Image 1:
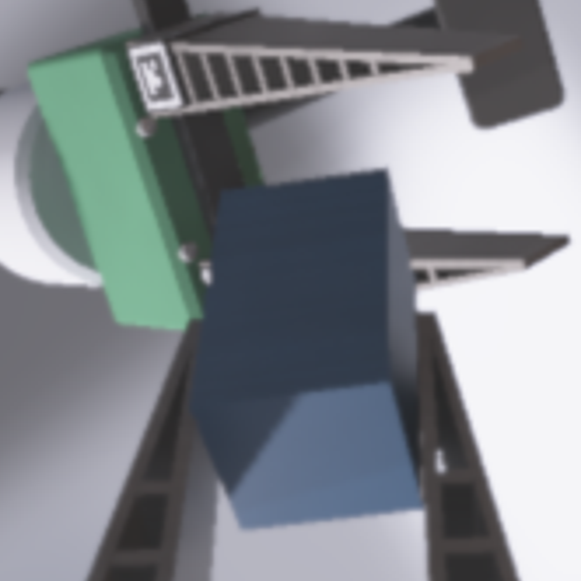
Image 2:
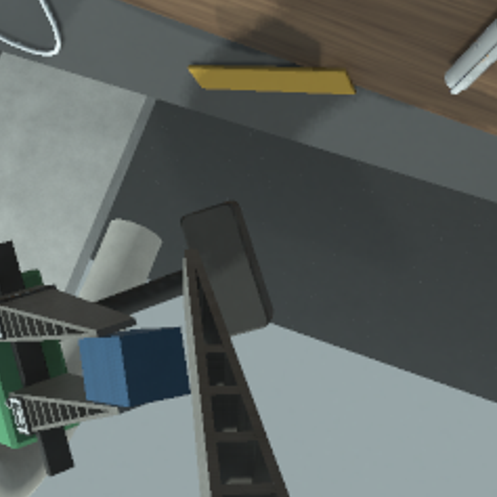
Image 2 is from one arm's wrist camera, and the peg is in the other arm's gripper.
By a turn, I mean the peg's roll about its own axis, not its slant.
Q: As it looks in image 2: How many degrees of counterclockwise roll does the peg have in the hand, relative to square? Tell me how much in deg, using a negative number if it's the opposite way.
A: -8.3
